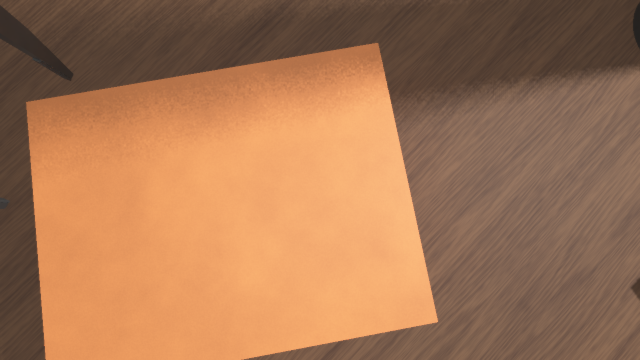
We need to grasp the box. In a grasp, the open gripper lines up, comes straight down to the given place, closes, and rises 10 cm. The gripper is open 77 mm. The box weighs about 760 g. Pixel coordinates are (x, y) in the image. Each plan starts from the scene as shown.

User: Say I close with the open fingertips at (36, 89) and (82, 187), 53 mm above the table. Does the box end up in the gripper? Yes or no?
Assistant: No

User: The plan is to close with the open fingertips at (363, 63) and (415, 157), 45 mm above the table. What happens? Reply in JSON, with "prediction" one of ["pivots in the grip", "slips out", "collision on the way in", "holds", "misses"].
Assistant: {"prediction": "slips out"}
